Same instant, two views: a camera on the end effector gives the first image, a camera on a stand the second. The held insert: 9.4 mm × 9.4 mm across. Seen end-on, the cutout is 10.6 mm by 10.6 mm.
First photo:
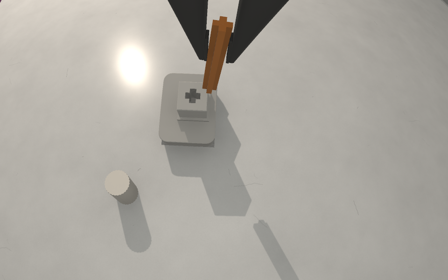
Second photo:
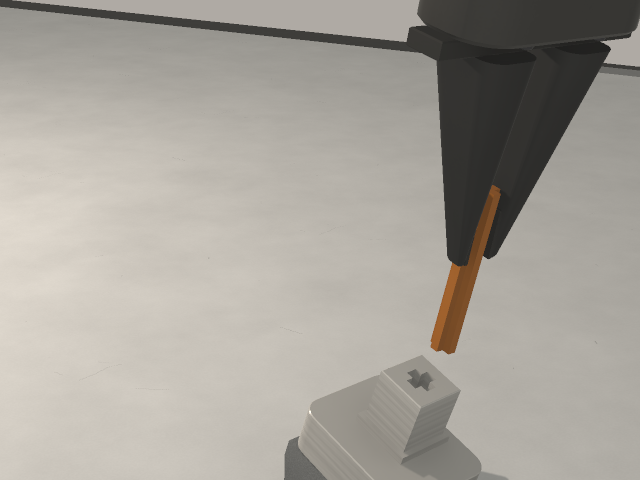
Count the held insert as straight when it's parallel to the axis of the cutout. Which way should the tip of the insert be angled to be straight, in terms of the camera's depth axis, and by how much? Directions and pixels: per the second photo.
Away from the camera, 7°
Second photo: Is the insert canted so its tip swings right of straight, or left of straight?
Right
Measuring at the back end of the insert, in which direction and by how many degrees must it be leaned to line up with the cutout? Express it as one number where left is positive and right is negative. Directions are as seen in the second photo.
-5°
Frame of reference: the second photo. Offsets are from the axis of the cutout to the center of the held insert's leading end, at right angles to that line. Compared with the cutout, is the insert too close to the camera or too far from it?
Too far
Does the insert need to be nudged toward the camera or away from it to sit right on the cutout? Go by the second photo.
Toward it
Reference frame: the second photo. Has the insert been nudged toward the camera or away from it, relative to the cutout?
Away from it
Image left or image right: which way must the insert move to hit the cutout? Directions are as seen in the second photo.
Image left
